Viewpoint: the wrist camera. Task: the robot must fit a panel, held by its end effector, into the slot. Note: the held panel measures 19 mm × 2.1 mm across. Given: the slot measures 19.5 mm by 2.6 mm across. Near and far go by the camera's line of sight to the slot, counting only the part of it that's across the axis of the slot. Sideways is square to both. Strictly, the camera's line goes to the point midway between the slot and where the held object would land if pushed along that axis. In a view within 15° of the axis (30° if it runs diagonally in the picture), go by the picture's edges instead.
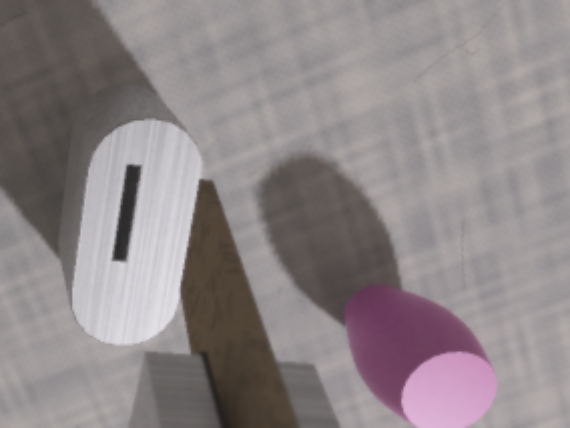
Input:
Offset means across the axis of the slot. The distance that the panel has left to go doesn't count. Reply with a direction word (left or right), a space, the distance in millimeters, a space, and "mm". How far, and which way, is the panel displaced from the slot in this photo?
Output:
right 8.9 mm
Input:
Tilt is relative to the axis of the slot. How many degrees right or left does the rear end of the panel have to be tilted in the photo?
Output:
6° right.
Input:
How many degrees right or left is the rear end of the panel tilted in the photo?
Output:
6° left.
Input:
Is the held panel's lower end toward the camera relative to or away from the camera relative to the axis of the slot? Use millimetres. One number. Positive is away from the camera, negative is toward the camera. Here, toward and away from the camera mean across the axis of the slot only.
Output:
-3.3
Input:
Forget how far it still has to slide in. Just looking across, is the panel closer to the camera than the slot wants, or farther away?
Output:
closer
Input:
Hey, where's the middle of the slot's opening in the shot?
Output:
x=126, y=213
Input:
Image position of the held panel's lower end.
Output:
x=195, y=236
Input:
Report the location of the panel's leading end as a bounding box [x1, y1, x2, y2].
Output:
[179, 178, 213, 290]
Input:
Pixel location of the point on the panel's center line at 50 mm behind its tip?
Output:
x=231, y=379
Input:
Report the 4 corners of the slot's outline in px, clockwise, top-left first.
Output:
x=127, y=165, x=140, y=166, x=125, y=260, x=112, y=259
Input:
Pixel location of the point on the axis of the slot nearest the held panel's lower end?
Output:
x=154, y=277
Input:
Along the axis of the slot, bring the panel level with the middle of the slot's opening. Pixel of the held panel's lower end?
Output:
x=160, y=178
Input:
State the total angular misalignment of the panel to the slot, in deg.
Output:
7 deg
